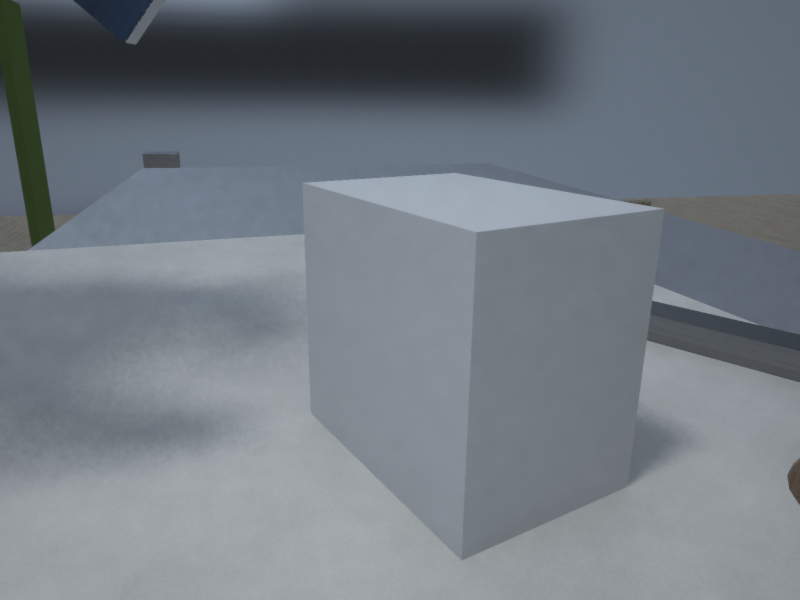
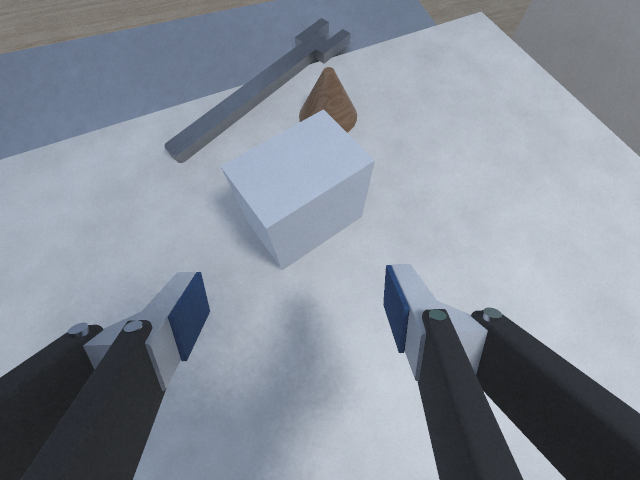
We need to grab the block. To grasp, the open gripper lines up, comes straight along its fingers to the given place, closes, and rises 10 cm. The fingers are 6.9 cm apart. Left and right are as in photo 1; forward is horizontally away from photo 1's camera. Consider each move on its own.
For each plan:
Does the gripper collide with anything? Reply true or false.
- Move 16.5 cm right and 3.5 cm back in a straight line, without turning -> false
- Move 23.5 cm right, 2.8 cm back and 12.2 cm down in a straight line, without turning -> true
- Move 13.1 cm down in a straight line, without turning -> true
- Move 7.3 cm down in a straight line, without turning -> false
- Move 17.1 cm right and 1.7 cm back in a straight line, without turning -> false
